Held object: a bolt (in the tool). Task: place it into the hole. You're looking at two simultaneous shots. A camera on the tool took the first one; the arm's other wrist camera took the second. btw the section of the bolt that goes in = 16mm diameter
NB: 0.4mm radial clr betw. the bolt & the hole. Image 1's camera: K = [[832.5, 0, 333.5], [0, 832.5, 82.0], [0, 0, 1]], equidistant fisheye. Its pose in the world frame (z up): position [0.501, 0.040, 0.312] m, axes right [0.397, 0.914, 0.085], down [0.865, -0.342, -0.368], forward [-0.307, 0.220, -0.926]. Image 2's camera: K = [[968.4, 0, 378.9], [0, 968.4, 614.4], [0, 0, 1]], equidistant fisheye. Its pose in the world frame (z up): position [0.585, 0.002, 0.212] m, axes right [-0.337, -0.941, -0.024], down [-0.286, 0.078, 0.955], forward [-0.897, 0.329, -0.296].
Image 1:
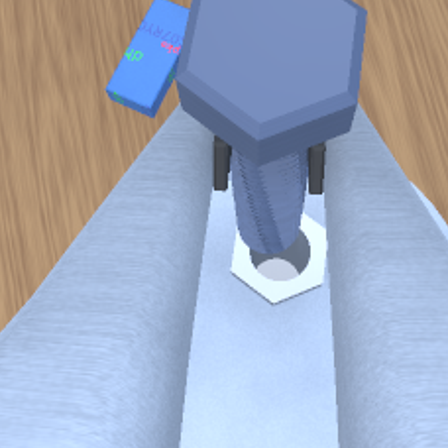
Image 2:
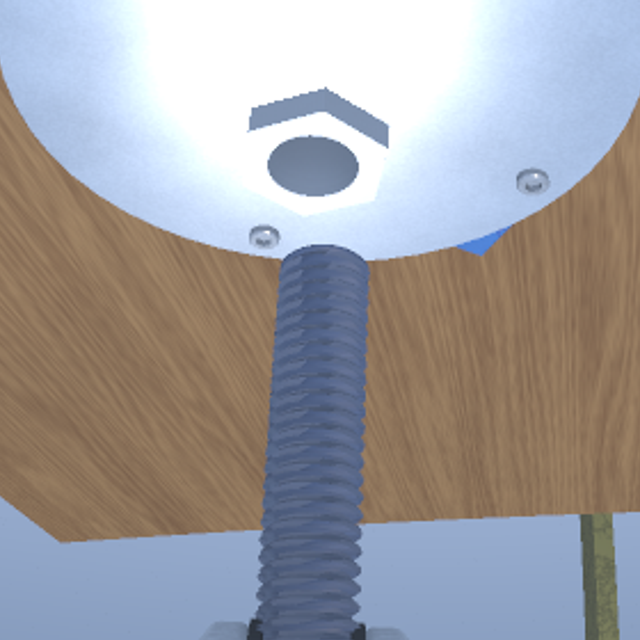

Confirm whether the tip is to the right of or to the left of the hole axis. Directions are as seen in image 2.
Right

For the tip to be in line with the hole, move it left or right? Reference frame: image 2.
Left

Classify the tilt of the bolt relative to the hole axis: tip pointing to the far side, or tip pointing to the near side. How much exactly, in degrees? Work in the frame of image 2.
3° to the near side

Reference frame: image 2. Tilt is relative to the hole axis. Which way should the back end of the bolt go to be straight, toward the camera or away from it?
Toward the camera, by 3°.

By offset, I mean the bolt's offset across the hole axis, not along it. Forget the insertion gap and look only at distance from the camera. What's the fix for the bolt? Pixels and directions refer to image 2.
Move it toward the camera.

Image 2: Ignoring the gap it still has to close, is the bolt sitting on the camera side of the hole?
No

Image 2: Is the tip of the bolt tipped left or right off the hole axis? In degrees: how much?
0°

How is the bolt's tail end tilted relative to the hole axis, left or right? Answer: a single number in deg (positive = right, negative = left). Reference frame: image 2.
0
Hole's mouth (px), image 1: [280, 251]
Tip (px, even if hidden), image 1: [268, 224]
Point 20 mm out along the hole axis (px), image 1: [281, 237]
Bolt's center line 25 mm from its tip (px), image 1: [269, 196]
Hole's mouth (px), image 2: [313, 167]
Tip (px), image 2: [324, 268]
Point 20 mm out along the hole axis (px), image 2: [305, 249]
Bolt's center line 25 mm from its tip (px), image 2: [317, 394]
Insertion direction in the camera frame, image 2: [0.02, -0.95, 0.30]
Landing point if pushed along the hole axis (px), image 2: [331, 178]
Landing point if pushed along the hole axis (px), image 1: [268, 240]
